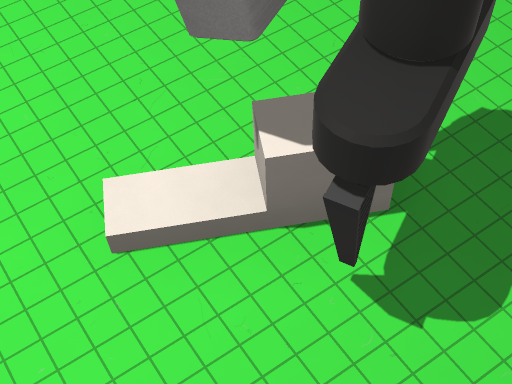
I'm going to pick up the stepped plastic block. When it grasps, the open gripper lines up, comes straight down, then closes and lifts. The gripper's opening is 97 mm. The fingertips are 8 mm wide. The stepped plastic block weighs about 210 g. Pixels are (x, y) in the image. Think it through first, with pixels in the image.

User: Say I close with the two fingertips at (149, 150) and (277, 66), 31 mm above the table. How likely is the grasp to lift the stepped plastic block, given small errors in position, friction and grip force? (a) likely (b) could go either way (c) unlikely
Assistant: Way in: clear.
Between the pads: nothing. They close 30 mm to the side of it.
Answer: c
